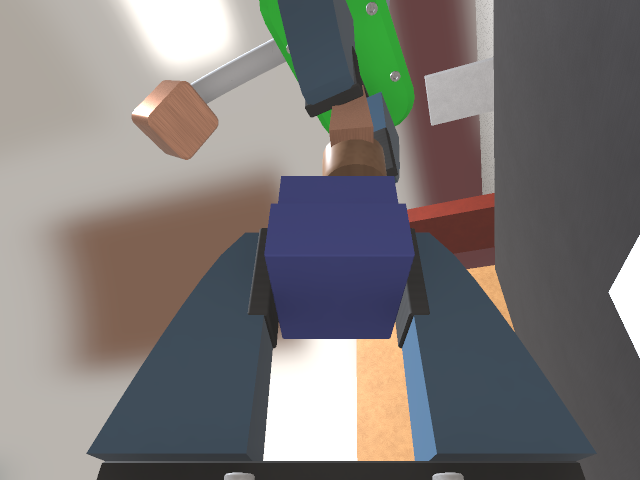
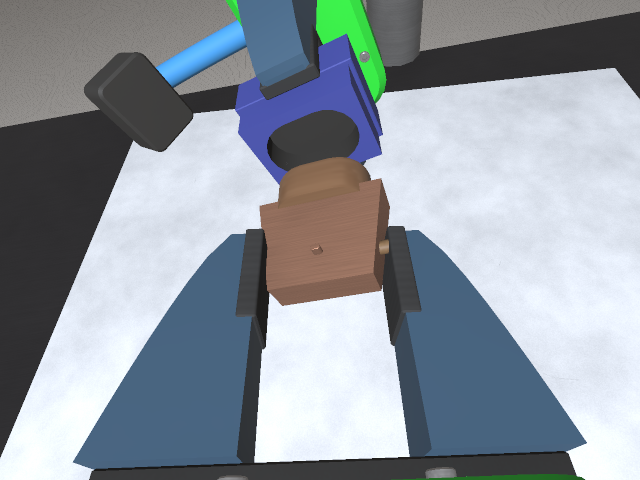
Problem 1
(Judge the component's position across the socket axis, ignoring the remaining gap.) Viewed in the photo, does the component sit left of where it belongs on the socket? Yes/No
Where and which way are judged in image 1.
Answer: No
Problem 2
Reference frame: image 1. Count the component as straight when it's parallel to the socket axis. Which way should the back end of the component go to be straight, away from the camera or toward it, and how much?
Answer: Away from the camera, 3 degrees.
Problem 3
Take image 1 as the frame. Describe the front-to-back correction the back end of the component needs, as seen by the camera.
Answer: Leaning away from the camera
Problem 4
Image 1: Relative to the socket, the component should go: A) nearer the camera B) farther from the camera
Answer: A
